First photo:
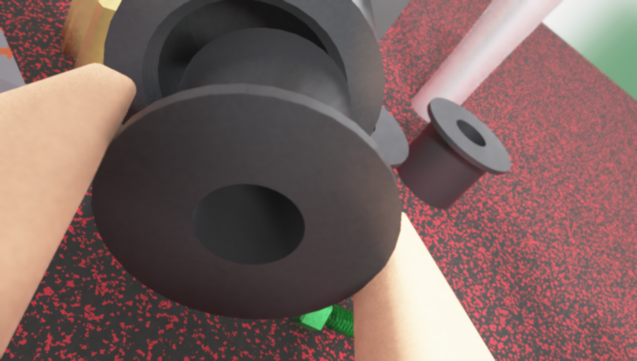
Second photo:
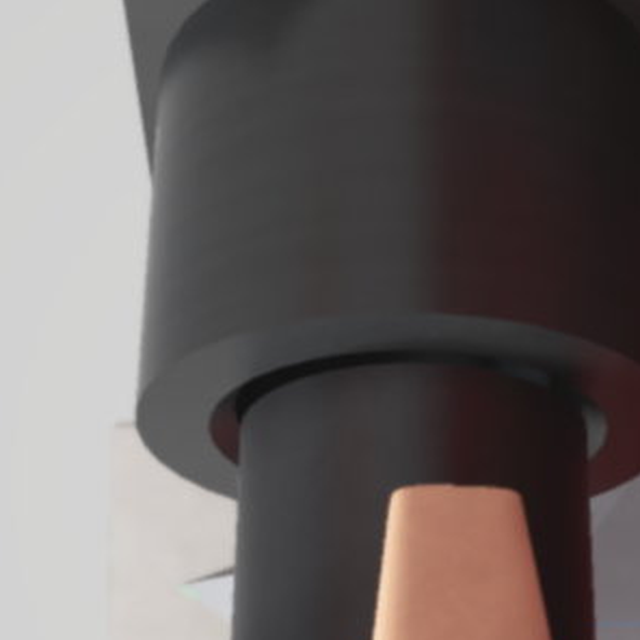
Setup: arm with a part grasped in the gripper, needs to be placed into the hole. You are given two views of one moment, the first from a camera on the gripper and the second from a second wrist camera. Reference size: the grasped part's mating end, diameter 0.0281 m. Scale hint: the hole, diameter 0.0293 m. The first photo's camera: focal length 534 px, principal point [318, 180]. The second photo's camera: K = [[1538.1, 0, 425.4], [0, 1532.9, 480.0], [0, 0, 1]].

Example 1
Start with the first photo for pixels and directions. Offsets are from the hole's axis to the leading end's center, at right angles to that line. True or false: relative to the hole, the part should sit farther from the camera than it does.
False
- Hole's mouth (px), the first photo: [246, 92]
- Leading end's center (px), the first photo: [265, 109]
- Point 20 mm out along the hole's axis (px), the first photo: [230, 167]
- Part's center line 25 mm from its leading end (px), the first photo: [250, 213]
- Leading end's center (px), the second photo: [414, 437]
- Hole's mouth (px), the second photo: [407, 436]
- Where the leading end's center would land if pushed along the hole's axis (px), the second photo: [414, 418]
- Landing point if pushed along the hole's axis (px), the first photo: [266, 104]

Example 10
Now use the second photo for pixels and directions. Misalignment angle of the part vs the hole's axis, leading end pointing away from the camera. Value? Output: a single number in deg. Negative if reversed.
0
